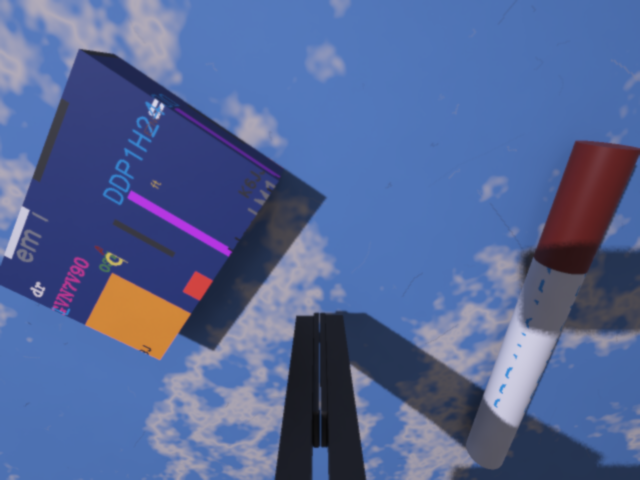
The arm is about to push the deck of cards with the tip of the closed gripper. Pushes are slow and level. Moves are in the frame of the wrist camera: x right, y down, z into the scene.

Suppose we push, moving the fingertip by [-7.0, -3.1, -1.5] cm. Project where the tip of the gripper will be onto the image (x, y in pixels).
[110, 246]

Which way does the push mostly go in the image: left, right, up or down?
left

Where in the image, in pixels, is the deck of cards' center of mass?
[140, 225]

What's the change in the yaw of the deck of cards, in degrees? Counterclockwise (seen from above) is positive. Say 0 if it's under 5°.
-32
